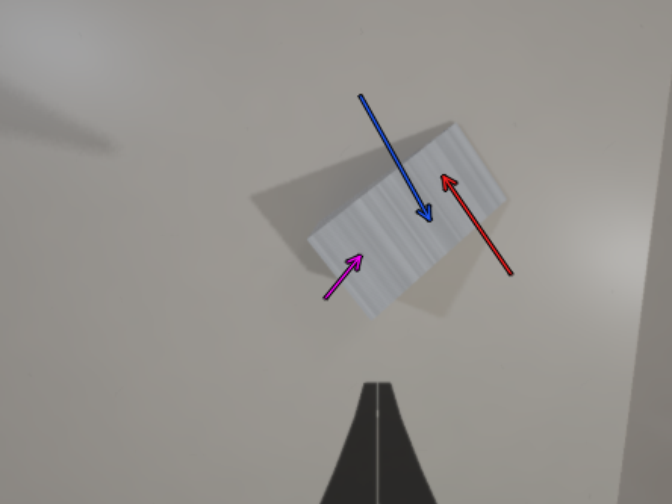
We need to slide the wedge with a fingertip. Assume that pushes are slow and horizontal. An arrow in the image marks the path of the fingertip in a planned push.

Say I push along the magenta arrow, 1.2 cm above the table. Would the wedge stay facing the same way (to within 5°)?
Yes.
